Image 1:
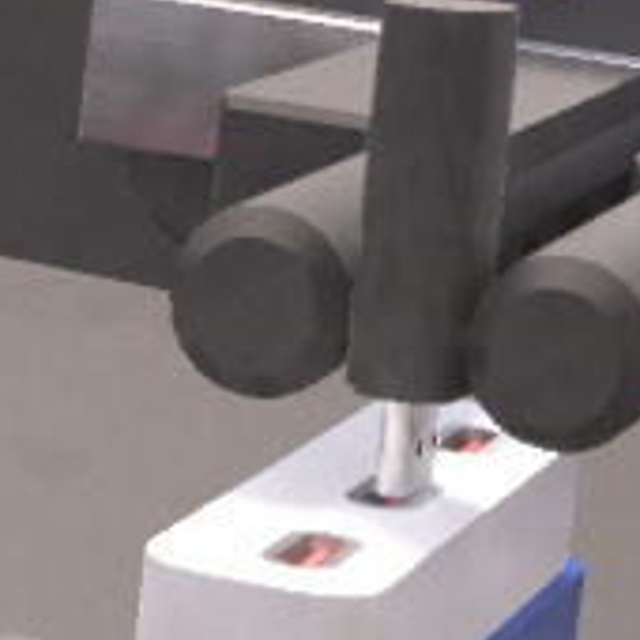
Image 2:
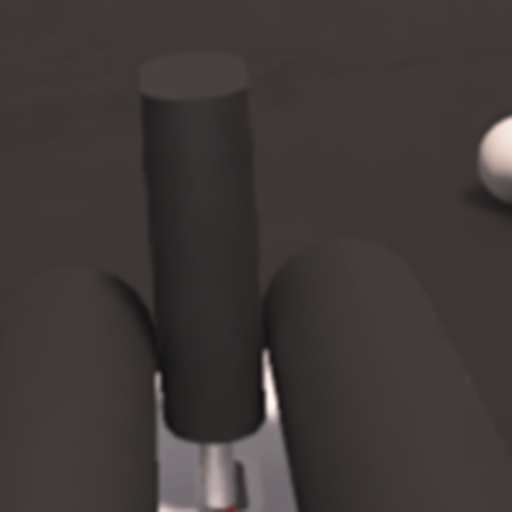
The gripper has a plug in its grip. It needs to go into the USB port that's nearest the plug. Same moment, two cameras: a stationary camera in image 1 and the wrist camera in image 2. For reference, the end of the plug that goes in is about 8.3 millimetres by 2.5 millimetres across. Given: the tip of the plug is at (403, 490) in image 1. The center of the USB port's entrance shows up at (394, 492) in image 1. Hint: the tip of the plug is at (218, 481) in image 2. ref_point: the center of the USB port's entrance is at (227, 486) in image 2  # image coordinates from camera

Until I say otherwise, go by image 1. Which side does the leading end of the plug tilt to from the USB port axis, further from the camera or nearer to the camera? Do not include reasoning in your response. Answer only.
nearer
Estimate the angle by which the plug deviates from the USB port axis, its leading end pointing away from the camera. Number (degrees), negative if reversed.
-3
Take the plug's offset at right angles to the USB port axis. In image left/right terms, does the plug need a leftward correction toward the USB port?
Yes
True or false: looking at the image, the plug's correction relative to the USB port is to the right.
False
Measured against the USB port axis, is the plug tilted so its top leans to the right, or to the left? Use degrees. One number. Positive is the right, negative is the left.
-1
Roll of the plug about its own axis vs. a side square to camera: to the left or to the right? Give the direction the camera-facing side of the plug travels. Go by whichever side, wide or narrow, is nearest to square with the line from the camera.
left
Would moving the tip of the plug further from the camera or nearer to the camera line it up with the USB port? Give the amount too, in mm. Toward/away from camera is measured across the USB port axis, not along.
further, 0.5 mm
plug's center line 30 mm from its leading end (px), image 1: (447, 54)
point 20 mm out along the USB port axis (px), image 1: (430, 206)
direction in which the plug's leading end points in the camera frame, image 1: [-0.09, 0.99, 0.13]
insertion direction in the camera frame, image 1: [-0.10, 0.98, 0.18]
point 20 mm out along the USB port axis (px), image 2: (203, 250)
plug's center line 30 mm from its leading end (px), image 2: (195, 120)
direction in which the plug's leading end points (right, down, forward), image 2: [0.07, 0.94, 0.33]
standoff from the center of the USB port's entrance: 0.3 mm
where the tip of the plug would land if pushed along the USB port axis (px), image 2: (218, 485)
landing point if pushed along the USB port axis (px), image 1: (403, 494)
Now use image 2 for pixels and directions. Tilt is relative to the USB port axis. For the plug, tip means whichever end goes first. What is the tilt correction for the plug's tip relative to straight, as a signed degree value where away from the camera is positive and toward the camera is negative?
-3°
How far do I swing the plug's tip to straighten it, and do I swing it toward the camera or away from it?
3°, toward the camera
